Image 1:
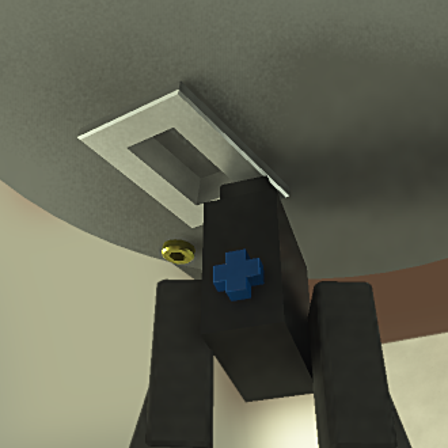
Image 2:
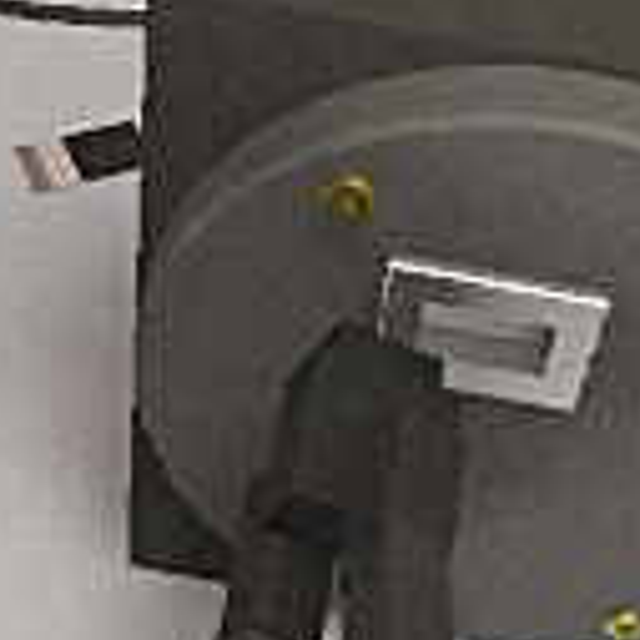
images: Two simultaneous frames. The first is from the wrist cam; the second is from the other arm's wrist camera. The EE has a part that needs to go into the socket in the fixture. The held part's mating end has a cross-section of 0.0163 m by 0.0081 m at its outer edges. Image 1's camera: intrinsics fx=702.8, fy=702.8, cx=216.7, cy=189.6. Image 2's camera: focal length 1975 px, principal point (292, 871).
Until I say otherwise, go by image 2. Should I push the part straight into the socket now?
No. Swing the part's back end 8° toward the viewer, pivoting on its tip. Roll it 19° anticlockwise, as seen from its back end. Move the part 0.0139 m to the right and 0.0043 m toward the viewer. Then slide it straight in.
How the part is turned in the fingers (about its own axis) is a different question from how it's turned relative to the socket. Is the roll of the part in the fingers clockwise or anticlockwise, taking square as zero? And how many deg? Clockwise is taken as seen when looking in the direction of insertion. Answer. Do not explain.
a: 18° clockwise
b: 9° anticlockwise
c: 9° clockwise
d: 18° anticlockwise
d
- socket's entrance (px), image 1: (185, 169)
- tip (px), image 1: (257, 209)
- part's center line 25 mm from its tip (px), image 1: (262, 339)
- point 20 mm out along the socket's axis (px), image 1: (166, 276)
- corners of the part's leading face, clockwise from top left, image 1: (222, 184), (267, 175), (289, 231), (247, 239)
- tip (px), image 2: (380, 353)
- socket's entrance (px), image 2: (485, 341)
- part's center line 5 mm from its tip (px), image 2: (375, 383)
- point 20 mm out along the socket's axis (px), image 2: (468, 453)
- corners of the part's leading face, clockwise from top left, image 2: (341, 319), (442, 359), (417, 386), (318, 347)
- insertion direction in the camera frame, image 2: [0.15, -0.87, 0.47]
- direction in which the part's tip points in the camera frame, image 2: [0.15, -0.93, 0.34]
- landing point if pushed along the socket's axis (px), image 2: (381, 347)
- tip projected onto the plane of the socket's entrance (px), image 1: (257, 204)
